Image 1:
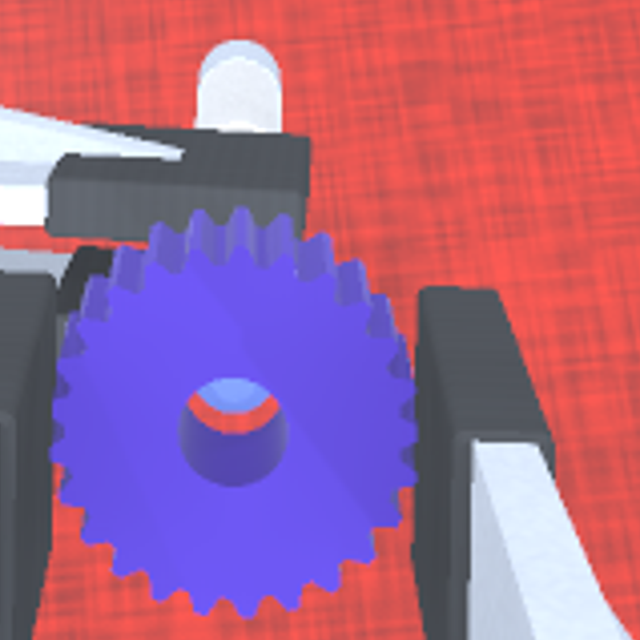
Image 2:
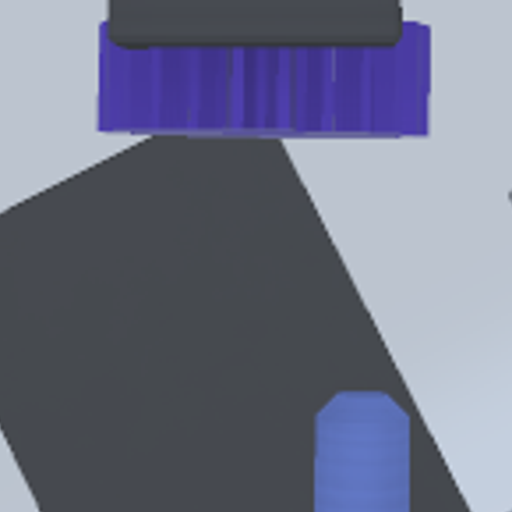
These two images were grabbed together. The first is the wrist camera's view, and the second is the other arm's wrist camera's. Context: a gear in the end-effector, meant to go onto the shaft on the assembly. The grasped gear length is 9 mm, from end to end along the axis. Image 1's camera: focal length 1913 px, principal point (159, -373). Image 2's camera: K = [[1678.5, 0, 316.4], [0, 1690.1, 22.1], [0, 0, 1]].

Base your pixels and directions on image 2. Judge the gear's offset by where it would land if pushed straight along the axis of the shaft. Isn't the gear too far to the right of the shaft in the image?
No
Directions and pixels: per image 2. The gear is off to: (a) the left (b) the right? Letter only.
a
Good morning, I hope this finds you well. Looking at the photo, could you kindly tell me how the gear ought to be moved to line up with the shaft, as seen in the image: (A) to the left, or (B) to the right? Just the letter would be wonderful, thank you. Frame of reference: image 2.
B
